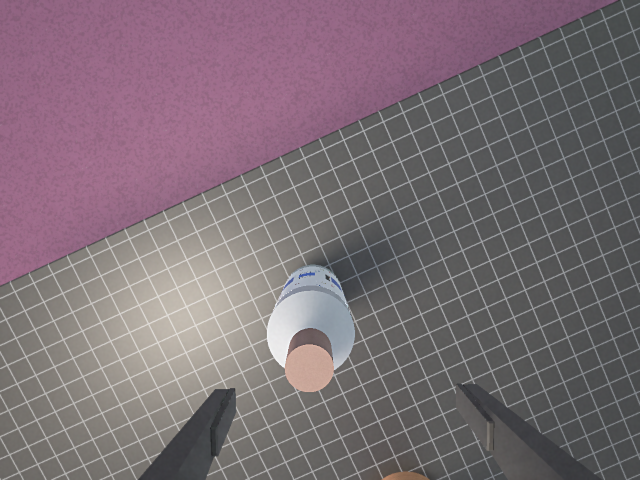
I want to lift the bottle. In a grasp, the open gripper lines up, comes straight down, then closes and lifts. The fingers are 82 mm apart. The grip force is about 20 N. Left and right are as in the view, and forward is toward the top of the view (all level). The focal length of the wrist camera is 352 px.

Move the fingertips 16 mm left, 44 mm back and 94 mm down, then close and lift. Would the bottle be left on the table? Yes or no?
Yes

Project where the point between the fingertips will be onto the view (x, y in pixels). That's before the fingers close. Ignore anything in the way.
[309, 388]

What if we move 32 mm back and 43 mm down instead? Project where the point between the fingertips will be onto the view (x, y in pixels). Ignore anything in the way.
[338, 416]
